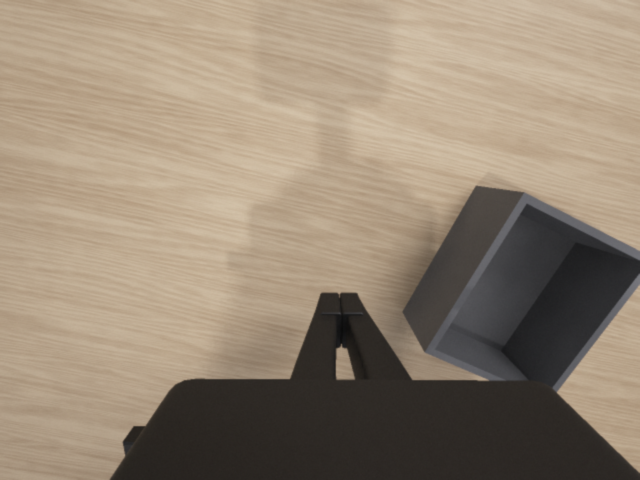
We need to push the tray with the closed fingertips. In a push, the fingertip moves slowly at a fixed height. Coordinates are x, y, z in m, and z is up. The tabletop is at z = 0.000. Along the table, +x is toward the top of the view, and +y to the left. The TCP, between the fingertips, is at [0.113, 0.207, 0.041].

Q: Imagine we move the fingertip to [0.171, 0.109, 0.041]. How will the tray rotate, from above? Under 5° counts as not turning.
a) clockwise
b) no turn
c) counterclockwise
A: a
